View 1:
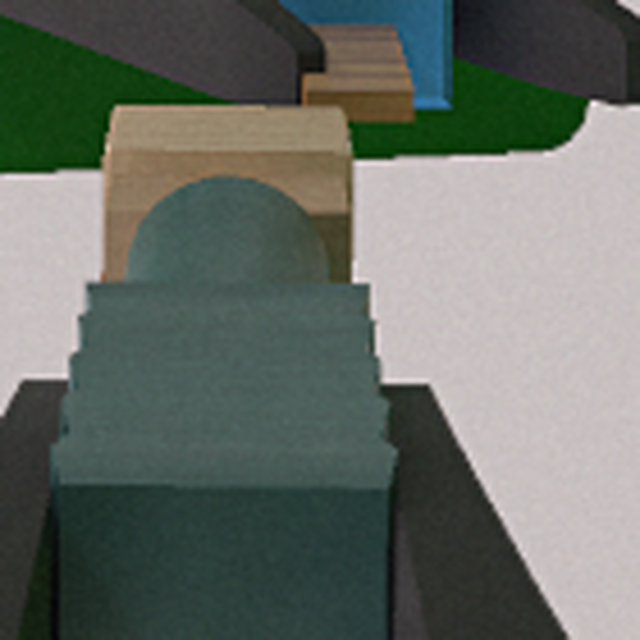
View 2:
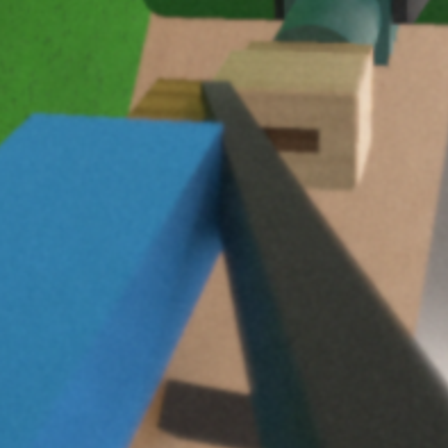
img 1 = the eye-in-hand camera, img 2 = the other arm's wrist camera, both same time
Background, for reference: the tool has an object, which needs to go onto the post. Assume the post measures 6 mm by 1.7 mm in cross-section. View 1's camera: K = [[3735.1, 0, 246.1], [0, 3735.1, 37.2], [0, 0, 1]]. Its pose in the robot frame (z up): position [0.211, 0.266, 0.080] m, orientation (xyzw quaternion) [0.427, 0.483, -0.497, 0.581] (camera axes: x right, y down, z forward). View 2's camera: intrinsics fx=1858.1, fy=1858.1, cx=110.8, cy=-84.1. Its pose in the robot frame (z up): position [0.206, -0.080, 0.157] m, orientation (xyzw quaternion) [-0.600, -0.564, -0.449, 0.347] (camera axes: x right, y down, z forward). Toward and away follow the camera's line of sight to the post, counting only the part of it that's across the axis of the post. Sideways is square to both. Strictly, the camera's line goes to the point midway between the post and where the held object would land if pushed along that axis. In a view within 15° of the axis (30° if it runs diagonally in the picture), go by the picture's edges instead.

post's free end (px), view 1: (360, 105)
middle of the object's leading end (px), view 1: (228, 181)
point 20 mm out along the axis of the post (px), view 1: (373, 168)
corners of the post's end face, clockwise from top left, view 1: (306, 91), (414, 90), (414, 120), (306, 121)
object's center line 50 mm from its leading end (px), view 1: (225, 390)
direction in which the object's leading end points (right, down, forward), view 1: [0.00, -0.14, 0.99]
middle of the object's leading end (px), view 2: (280, 139)
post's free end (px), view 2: (193, 89)
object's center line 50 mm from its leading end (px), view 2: (334, 24)
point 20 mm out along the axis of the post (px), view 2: (227, 40)
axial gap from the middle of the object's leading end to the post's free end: 1 mm
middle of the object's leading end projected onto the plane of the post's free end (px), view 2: (279, 141)
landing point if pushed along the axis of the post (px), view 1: (228, 179)
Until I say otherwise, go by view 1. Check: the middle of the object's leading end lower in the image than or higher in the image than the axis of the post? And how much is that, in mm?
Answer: lower, 4 mm
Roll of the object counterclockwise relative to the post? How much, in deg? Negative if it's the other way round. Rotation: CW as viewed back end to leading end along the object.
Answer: -1
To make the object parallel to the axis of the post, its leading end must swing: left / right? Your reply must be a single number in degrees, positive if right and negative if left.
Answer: 0
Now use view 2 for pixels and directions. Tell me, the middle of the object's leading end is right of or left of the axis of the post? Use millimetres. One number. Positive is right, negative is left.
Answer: 8
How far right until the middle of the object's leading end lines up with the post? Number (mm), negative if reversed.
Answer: -8
